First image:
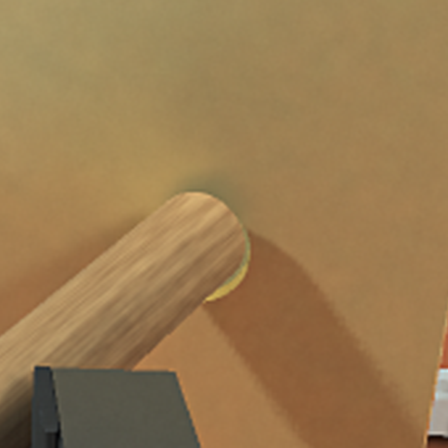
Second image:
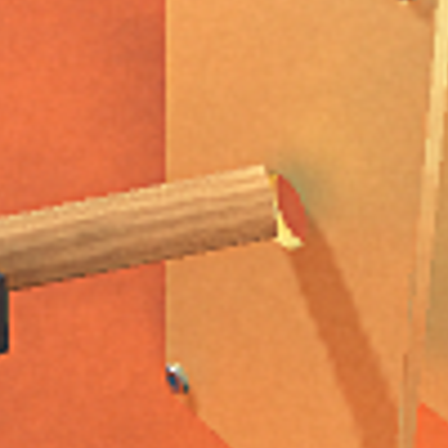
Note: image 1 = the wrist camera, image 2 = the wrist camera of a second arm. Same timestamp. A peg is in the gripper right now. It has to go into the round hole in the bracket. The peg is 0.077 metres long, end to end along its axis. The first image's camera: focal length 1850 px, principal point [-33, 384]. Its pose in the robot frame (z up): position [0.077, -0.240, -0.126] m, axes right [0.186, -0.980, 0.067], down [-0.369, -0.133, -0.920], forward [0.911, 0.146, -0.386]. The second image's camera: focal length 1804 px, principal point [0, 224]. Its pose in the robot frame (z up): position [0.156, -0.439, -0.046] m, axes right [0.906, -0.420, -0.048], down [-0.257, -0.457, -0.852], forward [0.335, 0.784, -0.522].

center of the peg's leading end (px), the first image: [199, 238]
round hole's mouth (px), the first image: [198, 252]
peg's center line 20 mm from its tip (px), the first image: [124, 303]
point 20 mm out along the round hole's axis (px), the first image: [198, 308]
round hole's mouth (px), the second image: [282, 211]
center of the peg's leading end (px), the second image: [268, 200]
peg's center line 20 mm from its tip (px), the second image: [143, 226]
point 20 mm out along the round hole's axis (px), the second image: [176, 248]
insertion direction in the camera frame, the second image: [0.87, -0.29, 0.39]
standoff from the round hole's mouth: 3 mm
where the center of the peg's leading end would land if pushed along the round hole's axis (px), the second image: [282, 196]
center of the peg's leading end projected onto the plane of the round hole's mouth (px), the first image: [199, 231]

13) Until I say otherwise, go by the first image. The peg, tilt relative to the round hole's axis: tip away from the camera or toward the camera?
toward

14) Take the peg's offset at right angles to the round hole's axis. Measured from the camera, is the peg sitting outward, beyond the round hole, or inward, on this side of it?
Inward

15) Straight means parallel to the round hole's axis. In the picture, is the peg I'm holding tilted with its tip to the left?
No

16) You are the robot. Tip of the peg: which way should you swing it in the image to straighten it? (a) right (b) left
b

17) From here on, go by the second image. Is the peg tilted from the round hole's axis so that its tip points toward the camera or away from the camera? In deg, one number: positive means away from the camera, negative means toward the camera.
-24

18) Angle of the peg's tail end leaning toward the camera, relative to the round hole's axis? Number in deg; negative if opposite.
-24

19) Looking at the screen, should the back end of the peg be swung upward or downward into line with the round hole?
downward
